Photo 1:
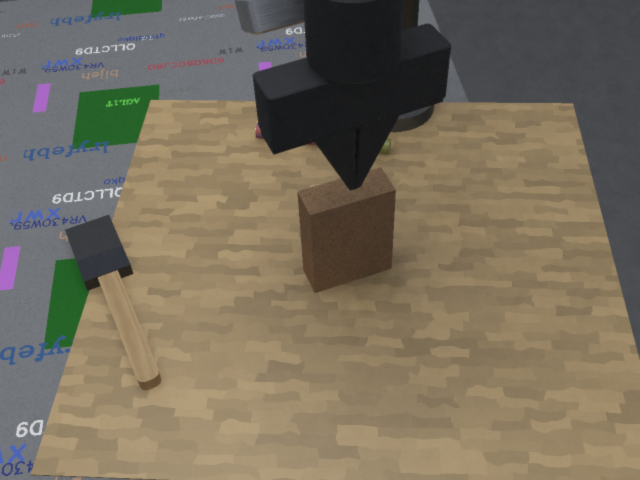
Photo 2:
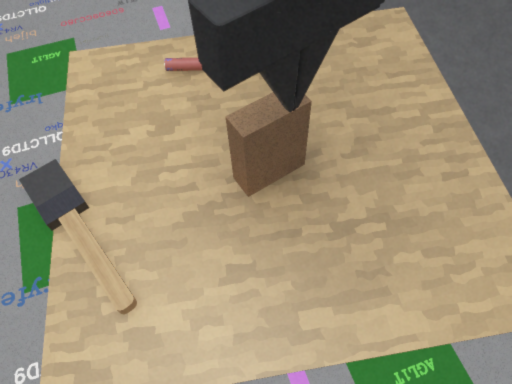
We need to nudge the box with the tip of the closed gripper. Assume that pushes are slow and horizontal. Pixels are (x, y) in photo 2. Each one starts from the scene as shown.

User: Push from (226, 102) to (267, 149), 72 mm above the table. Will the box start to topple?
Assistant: Yes

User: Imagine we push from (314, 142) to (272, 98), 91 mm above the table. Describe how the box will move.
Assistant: It starts to tip over.
